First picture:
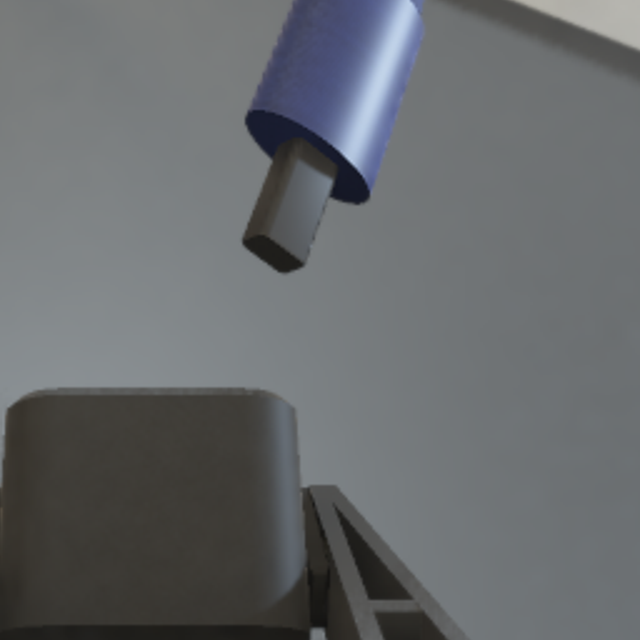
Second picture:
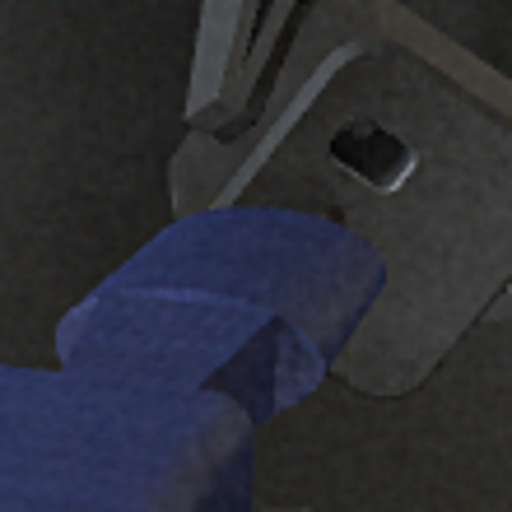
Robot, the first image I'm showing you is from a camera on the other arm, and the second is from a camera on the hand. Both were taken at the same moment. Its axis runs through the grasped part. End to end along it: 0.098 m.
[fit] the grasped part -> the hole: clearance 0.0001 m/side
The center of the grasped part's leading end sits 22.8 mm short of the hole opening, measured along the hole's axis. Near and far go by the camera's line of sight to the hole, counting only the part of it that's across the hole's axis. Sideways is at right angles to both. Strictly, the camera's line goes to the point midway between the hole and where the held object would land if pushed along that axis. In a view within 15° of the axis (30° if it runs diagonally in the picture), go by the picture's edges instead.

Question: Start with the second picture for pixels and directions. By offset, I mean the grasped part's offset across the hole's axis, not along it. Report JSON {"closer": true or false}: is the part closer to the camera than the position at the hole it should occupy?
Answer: {"closer": true}

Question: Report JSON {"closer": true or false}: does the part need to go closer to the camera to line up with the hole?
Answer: {"closer": false}

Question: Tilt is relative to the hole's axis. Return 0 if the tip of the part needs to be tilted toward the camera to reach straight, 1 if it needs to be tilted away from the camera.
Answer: 0

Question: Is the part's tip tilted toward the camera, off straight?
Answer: No.

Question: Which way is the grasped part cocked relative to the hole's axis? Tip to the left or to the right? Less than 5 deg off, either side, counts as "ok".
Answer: Right

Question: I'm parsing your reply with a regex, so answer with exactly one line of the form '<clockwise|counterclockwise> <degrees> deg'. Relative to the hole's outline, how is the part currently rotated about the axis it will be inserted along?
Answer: counterclockwise 35 deg

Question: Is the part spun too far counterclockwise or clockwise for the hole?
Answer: Counterclockwise
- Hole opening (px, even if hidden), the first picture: [202, 420]
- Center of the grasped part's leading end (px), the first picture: [272, 254]
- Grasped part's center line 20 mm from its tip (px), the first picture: [318, 130]
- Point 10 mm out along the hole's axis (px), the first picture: [199, 336]
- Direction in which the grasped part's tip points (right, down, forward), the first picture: [-0.35, 0.79, -0.51]
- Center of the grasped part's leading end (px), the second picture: [301, 224]
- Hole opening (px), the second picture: [372, 154]
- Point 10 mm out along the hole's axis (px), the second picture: [389, 190]
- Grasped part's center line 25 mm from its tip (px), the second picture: [243, 289]
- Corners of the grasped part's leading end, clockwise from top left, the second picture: [261, 194], [344, 202], [342, 255], [259, 247]
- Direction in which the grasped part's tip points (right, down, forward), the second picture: [0.31, -0.12, 0.94]
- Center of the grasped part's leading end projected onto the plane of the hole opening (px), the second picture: [271, 138]
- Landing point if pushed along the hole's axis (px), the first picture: [283, 434]
